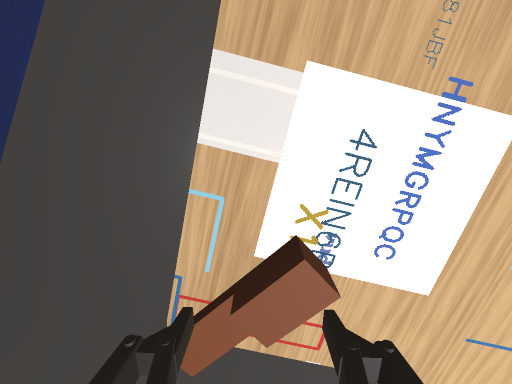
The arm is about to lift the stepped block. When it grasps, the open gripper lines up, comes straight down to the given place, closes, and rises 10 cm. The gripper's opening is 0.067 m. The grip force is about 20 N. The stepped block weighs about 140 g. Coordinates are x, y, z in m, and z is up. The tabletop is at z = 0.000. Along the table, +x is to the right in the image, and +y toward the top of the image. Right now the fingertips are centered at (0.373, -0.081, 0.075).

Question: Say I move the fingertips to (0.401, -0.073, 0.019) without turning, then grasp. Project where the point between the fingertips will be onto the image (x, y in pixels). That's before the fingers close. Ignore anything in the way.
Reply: (296, 248)

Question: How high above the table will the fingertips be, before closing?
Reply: 0.019 m

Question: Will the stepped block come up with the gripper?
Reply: No.
